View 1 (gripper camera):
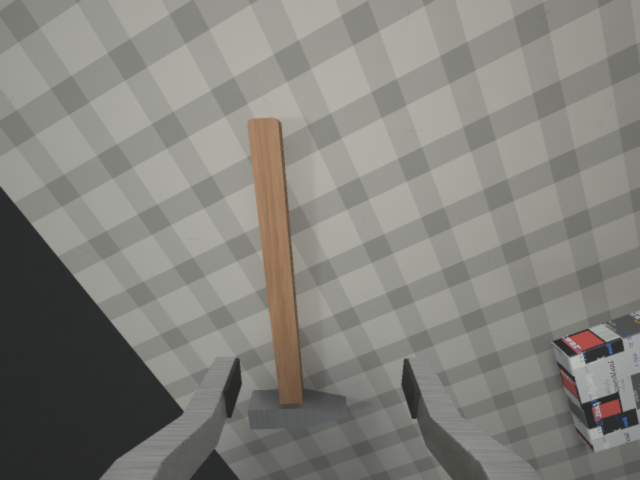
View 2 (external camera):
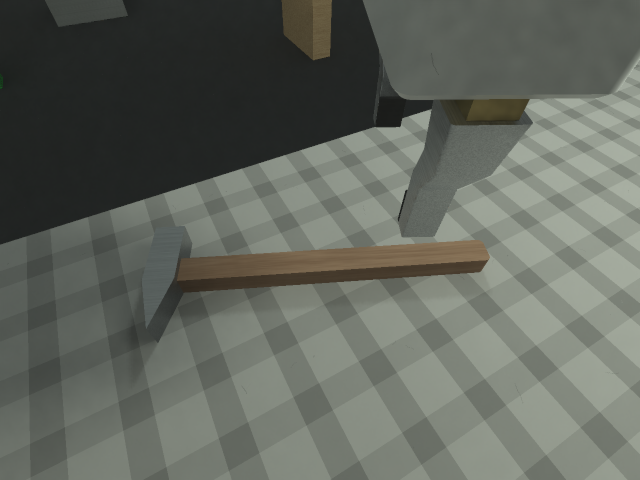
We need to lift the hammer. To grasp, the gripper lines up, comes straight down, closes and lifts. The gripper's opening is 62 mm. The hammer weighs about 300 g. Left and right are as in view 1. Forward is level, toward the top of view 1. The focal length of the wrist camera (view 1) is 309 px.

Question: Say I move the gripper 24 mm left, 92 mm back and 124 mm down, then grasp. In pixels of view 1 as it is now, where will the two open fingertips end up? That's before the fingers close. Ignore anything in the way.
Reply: (257, 353) and (329, 353)

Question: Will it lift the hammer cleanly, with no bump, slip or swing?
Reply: Yes.
